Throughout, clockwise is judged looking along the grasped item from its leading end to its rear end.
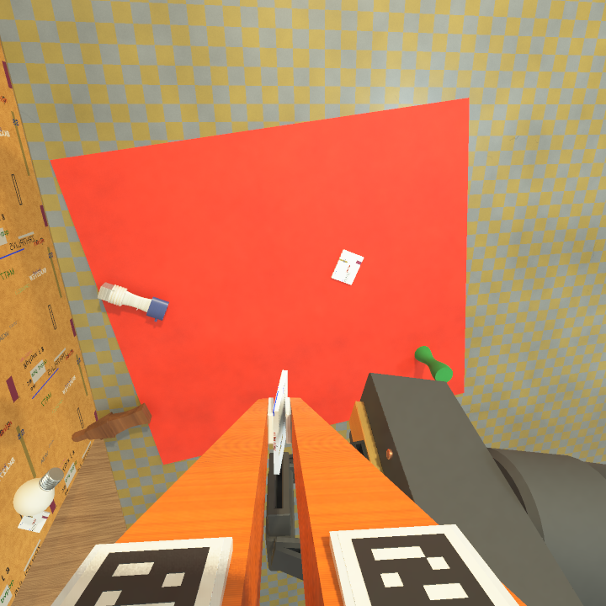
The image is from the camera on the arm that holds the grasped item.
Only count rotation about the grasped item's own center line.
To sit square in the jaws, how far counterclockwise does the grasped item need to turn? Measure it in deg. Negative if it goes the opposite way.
-9.3
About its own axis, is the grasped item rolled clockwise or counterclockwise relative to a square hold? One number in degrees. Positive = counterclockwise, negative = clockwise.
9.3
